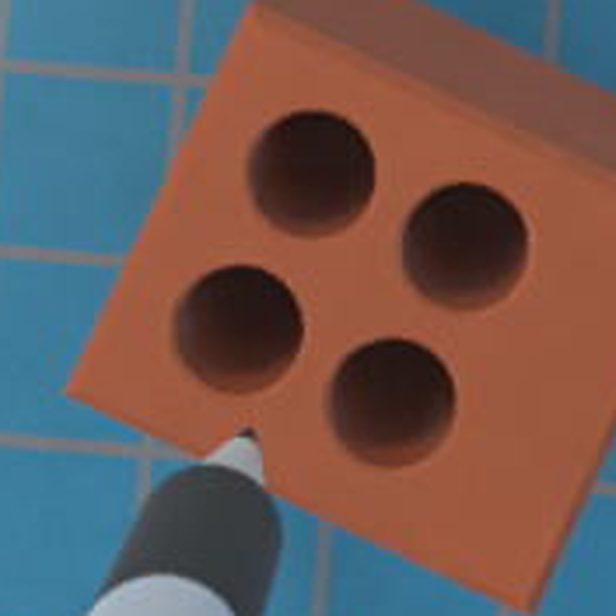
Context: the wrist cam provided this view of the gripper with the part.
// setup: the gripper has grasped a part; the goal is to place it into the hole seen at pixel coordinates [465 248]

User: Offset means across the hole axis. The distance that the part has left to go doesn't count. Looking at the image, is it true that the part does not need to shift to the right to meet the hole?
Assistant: No
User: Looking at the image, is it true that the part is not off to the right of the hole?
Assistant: Yes
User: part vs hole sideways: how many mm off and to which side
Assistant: 17 mm, left
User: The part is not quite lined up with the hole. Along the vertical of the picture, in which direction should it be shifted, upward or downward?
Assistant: Upward
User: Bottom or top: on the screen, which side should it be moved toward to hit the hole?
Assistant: top
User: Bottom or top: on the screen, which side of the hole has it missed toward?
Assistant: bottom
